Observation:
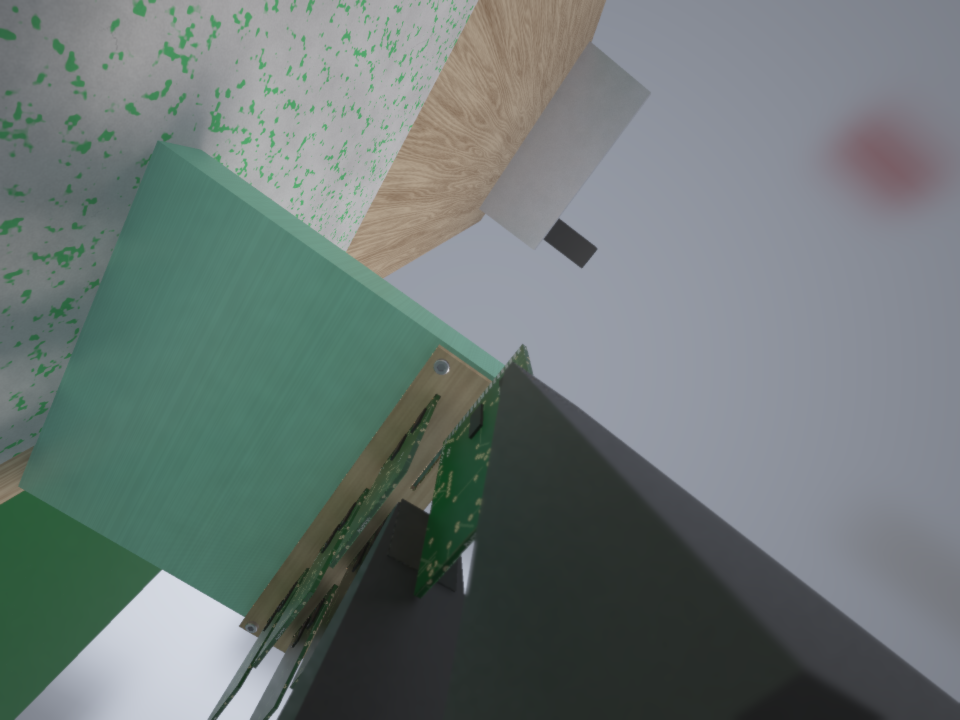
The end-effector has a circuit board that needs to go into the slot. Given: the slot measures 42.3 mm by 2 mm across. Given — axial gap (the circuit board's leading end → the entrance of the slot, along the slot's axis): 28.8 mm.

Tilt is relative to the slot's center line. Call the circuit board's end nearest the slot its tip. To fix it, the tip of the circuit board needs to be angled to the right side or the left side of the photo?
It needs to be angled to the right side.
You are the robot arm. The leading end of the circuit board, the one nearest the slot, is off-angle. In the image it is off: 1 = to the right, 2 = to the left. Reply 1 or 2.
2
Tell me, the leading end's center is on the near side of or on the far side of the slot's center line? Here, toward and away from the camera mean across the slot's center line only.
Near side
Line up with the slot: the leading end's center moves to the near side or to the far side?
Far side
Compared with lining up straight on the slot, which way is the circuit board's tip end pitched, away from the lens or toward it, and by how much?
Toward the lens, 2°
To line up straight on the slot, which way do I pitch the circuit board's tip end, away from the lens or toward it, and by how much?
Away from the lens, 2°
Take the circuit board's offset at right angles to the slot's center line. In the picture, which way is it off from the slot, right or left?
right
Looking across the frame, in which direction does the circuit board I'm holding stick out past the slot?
To the right.
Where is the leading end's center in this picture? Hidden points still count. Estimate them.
[483, 395]
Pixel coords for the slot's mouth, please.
[439, 454]
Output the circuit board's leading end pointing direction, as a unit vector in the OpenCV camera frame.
[0.02, -0.35, 0.94]
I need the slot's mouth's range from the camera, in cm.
18.5 cm
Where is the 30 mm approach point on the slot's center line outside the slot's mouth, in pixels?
[425, 498]
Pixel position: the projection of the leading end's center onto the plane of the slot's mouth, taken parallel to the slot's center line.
[488, 366]
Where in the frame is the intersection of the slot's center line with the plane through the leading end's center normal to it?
[425, 496]
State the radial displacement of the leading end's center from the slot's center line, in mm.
42.6 mm
